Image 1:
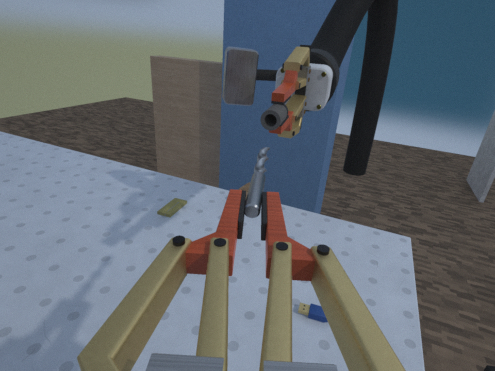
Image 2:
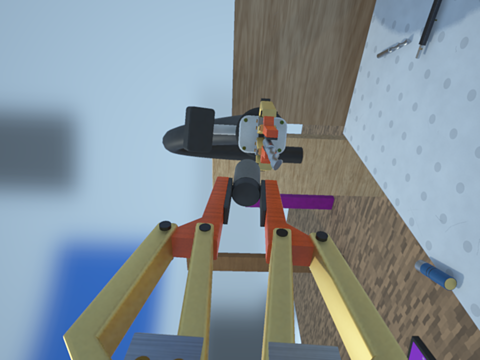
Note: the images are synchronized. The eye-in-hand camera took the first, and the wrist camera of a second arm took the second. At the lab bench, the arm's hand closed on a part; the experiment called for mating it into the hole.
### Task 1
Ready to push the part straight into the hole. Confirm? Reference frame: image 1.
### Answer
Not yet. Tilt the part's rear end 11° to the left, pivoting on its leading end. Shift the part 0.9 mm to the right and 18.5 mm toward the top of the picture. Then slide it straight in.
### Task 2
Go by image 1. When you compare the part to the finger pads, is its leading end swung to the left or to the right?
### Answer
right
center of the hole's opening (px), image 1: [270, 120]
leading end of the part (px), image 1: [264, 149]
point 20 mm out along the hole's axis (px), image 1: [262, 128]
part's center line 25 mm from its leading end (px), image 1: [261, 162]
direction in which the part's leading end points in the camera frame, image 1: [0.10, -0.44, 0.89]
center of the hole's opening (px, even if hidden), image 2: [247, 170]
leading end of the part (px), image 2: [277, 165]
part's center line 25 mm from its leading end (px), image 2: [273, 156]
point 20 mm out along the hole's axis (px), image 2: [248, 157]
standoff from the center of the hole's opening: 11.1 mm
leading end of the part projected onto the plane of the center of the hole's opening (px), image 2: [278, 172]
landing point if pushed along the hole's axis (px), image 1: [268, 144]
